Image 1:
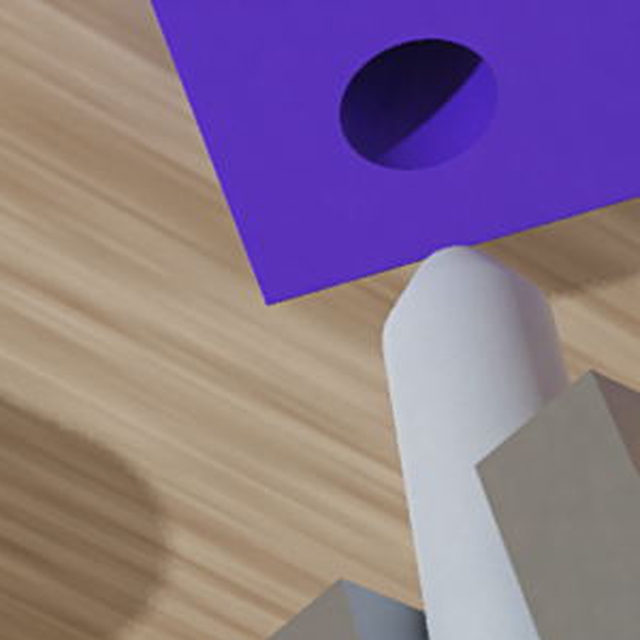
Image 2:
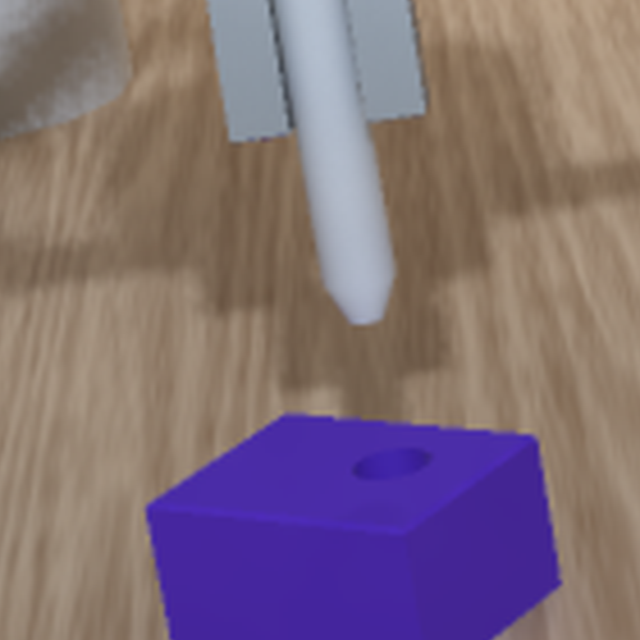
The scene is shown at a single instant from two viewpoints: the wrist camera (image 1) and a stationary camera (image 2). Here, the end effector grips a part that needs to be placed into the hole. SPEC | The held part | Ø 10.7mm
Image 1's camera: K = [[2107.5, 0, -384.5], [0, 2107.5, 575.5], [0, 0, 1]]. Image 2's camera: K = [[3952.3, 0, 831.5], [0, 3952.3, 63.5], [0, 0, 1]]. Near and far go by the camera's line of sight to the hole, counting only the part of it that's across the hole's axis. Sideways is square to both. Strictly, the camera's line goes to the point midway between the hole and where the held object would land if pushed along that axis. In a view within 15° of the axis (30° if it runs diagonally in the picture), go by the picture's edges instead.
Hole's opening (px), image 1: (417, 105)
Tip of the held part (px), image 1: (455, 278)
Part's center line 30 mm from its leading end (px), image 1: (517, 572)
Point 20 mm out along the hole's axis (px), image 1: (449, 254)
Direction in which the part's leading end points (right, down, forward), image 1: [0.16, -0.68, 0.72]
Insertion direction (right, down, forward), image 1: [0.16, -0.68, 0.72]
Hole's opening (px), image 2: (391, 464)
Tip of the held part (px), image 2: (366, 317)
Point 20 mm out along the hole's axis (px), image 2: (369, 335)
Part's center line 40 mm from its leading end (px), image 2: (319, 52)
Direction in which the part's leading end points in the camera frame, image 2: [0.13, 0.95, 0.29]
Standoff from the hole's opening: 22.7 mm
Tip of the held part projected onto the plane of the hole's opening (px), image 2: (392, 463)
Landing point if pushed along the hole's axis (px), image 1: (419, 107)
